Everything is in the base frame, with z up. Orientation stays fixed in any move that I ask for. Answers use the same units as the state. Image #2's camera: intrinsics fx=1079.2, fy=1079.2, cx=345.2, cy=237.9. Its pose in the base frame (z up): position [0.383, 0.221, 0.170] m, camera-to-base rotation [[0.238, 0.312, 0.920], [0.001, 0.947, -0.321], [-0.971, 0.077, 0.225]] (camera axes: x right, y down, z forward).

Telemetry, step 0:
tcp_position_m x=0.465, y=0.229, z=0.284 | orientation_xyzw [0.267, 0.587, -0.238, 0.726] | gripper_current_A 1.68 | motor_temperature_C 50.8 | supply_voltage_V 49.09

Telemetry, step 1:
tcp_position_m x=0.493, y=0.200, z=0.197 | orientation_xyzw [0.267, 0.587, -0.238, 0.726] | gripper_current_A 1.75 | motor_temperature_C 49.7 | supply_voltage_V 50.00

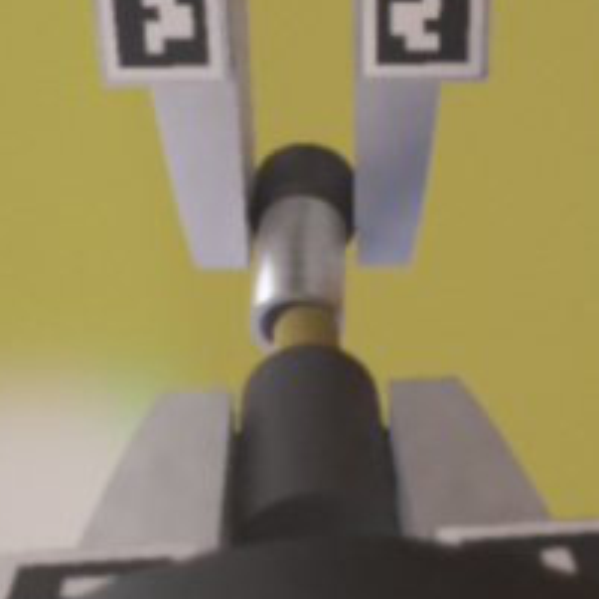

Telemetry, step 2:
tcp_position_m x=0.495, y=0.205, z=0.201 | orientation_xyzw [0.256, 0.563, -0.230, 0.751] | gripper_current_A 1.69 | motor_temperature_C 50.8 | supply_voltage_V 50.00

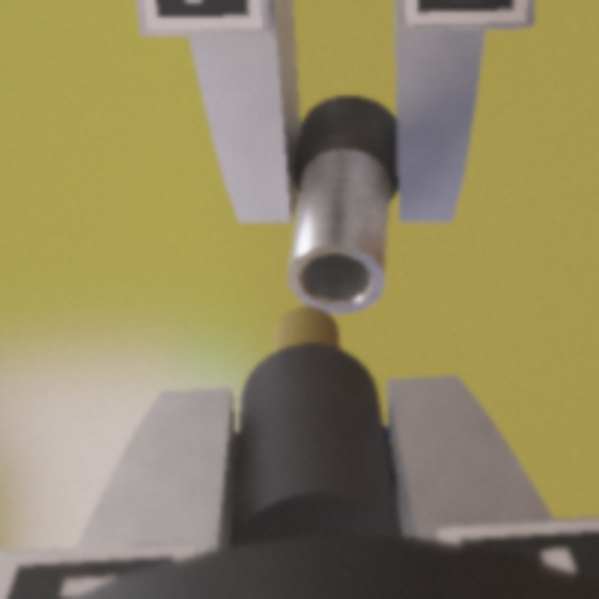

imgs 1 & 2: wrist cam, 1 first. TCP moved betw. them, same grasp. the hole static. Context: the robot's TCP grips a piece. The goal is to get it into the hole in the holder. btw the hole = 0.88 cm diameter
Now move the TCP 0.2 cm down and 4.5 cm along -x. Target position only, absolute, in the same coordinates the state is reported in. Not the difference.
x=0.450, y=0.205, z=0.199

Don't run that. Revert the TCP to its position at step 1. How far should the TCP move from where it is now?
x=-0.002, y=-0.005, z=-0.004
